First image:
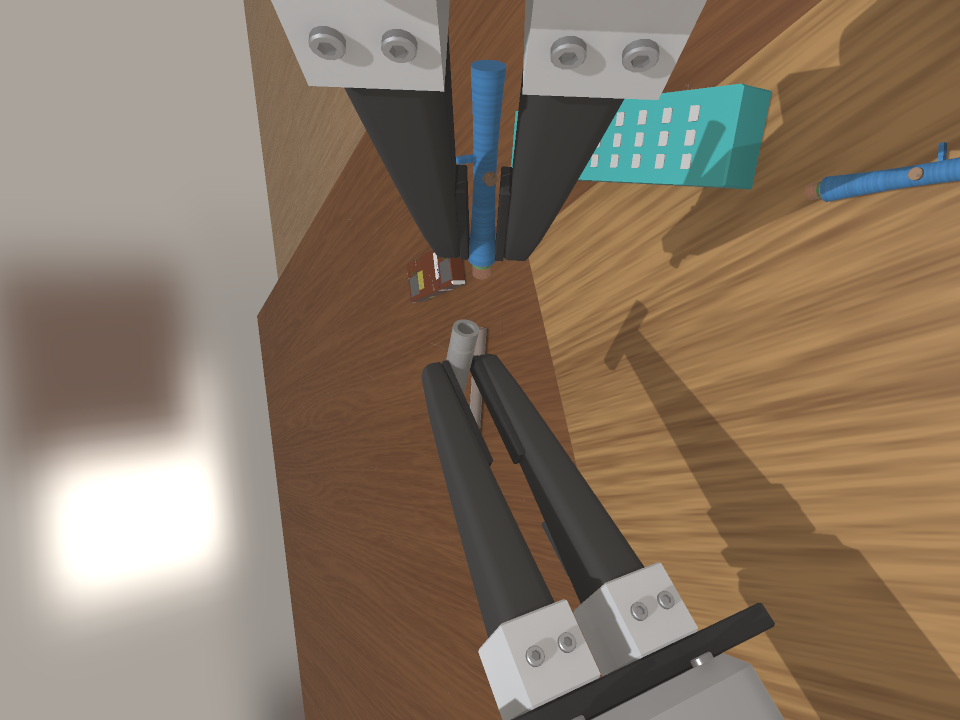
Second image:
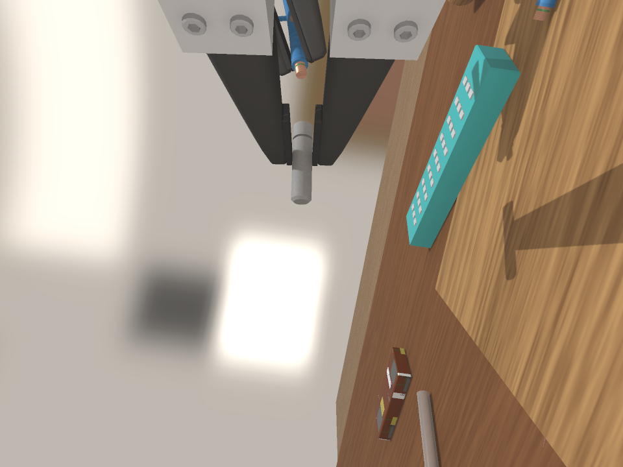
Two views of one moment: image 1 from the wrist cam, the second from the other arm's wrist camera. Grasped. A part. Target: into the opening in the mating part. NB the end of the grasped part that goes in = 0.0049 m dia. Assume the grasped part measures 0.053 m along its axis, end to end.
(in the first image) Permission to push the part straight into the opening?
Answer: Not yet. Tilt the part's rear end 9 degrees right and 2 degrees away from the camera, pivoting on its tip. Shift the part 1 mm left and 4 mm away from the camera. Then push it straight in.
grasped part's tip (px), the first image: (481,274)
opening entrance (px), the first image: (466,328)
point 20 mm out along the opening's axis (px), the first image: (477,274)
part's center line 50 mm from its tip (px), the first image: (488,79)
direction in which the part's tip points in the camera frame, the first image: [-0.03, 0.71, 0.70]
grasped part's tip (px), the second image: (301,74)
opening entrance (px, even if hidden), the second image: (303,126)
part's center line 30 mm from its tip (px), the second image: (293,23)
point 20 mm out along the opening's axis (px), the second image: (304,86)
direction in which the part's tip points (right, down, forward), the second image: [0.14, 0.93, -0.33]
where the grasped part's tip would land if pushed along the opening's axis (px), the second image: (300,121)
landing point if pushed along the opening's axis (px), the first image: (467,336)

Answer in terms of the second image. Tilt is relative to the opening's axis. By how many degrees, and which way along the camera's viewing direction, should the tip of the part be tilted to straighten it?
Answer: 3° away from the camera

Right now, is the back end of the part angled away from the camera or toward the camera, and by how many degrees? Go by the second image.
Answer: Away from the camera, 3 degrees
